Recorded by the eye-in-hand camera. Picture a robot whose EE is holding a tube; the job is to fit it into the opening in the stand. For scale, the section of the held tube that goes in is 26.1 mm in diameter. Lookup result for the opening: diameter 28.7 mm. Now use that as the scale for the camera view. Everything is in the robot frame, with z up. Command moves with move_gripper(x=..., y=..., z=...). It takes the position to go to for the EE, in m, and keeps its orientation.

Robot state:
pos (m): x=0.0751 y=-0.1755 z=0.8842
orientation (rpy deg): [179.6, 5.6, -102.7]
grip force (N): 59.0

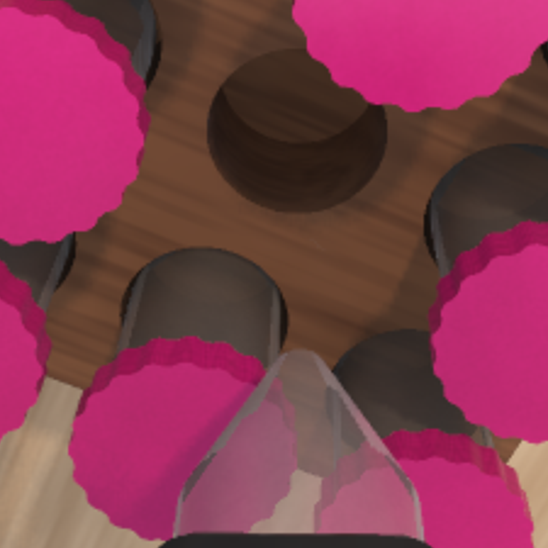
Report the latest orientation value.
[179.6, 5.6, -102.7]
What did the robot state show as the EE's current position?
x=0.0751 y=-0.1755 z=0.8842
